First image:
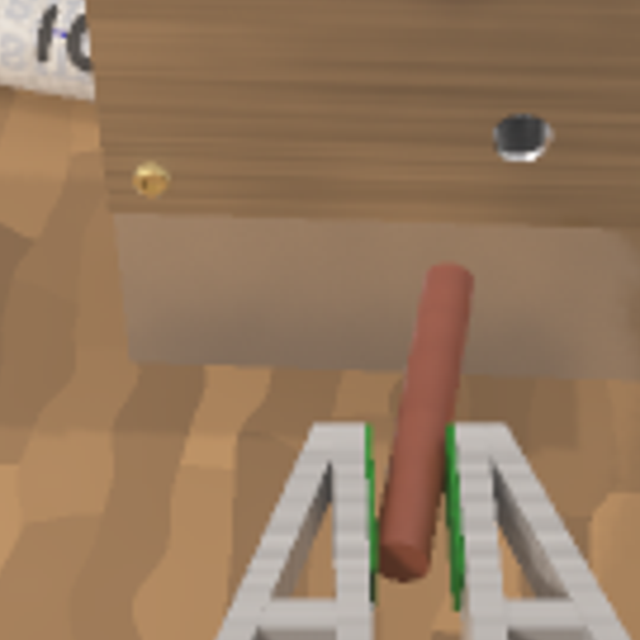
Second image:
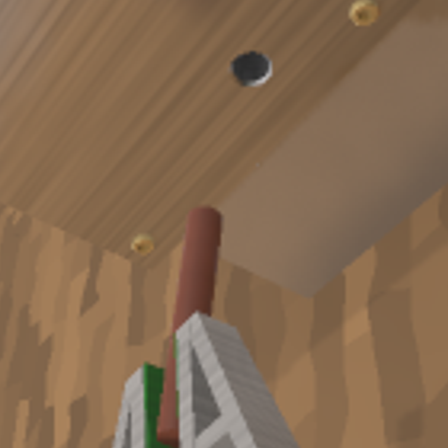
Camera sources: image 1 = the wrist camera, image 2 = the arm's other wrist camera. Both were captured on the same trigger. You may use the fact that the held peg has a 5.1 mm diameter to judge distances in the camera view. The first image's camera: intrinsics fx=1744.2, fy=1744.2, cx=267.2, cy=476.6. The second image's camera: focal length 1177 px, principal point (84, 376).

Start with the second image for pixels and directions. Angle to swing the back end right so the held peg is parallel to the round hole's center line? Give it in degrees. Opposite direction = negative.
6
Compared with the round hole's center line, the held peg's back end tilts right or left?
left
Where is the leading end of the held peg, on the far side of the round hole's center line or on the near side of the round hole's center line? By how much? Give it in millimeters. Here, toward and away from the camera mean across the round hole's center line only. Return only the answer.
far side, 4.7 mm
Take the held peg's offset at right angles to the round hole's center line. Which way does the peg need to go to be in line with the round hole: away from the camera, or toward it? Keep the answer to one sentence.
It needs to go toward the camera.
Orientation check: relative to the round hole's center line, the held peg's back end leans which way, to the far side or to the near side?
far side
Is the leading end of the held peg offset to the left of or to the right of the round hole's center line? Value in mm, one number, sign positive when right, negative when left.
-7.2
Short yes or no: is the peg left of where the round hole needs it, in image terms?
Yes
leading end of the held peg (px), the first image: (449, 282)
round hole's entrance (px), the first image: (521, 138)
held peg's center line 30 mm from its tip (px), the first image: (409, 506)
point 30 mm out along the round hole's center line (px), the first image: (530, 333)
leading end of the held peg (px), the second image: (205, 218)
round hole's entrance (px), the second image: (250, 69)
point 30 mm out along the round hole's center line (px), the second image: (257, 211)
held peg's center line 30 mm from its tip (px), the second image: (182, 396)
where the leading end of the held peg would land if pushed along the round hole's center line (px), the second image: (204, 96)
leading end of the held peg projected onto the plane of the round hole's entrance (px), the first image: (448, 114)
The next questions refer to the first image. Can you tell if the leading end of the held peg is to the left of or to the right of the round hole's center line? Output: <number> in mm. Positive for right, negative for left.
-7.8
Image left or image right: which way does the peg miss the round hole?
Image left
